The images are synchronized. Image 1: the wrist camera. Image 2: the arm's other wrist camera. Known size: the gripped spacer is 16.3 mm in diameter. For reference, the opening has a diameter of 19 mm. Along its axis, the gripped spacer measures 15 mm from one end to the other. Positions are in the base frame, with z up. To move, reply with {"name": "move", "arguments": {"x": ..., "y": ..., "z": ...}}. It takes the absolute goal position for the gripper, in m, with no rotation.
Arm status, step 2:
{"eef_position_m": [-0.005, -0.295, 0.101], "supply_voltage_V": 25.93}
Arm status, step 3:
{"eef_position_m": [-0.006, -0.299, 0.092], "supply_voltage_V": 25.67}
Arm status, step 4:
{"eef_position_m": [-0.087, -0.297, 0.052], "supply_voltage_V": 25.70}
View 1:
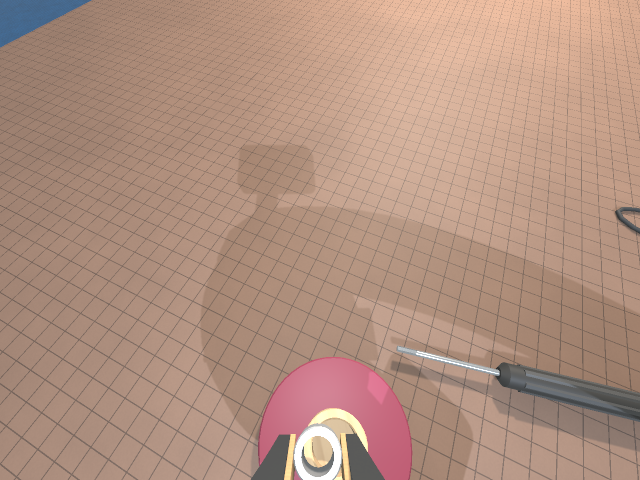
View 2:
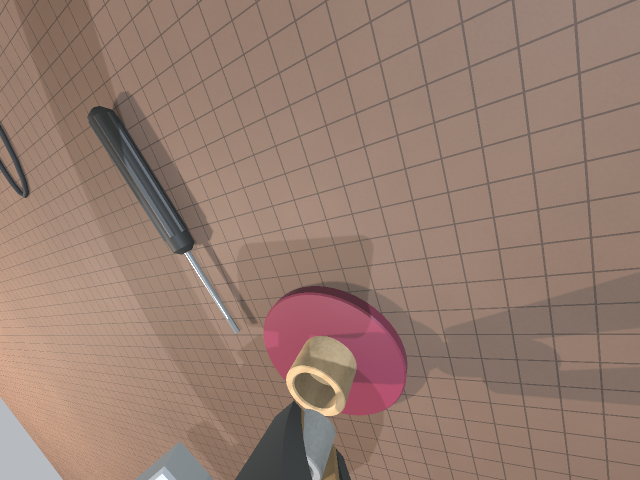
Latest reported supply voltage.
25.70 V
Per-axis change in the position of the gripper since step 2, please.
[-0.082, -0.002, -0.049]
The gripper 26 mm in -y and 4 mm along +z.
{"name": "move", "arguments": {"x": -0.087, "y": -0.323, "z": 0.056}}
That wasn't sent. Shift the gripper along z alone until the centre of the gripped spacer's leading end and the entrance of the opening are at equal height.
{"name": "move", "arguments": {"x": -0.087, "y": -0.297, "z": 0.043}}
